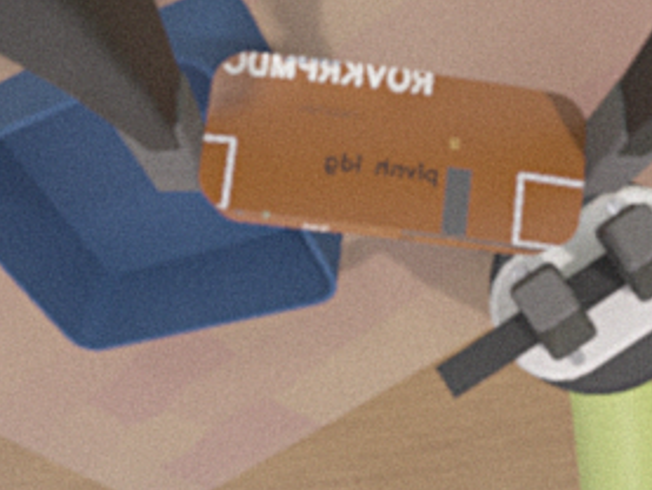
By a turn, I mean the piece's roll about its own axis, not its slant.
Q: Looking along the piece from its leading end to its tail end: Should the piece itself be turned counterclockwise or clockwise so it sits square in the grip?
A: Clockwise
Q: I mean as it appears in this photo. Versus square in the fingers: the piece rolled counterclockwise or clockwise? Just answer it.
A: Clockwise
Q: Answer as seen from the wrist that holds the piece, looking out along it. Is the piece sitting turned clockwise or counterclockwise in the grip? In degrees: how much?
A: Clockwise, 7°
